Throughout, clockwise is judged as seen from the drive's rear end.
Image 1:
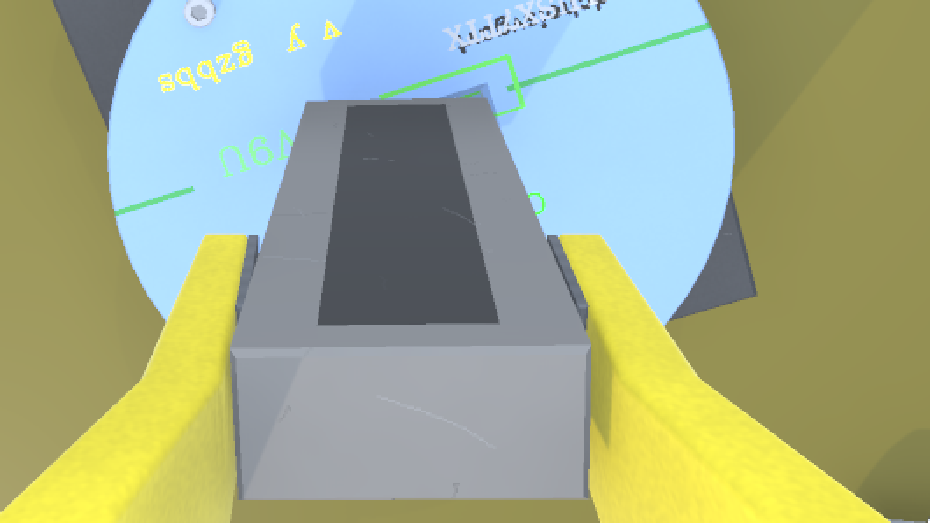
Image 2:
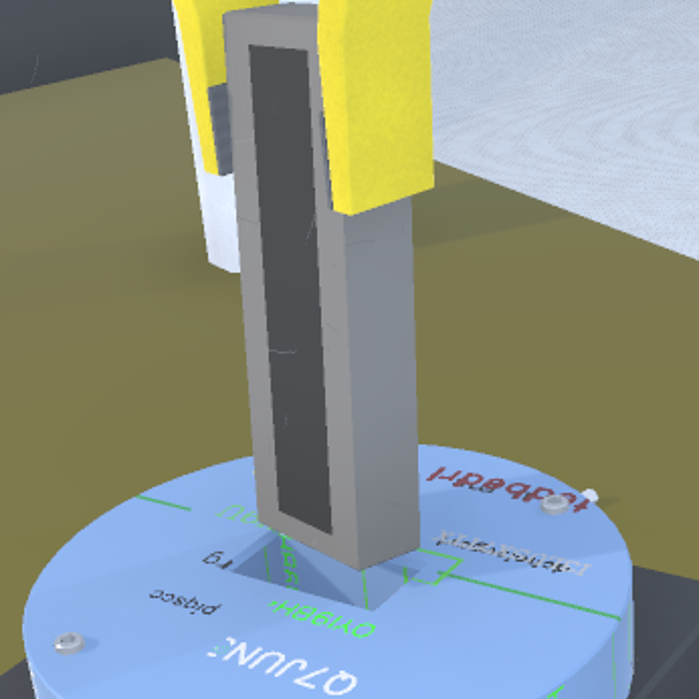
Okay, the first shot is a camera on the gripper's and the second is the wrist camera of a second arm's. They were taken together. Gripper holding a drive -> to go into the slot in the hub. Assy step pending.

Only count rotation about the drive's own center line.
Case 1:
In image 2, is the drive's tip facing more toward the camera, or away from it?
Away
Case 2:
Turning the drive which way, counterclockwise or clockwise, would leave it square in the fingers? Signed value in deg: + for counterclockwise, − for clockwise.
-1.7
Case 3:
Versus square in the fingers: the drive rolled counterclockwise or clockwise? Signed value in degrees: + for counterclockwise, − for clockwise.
1.7
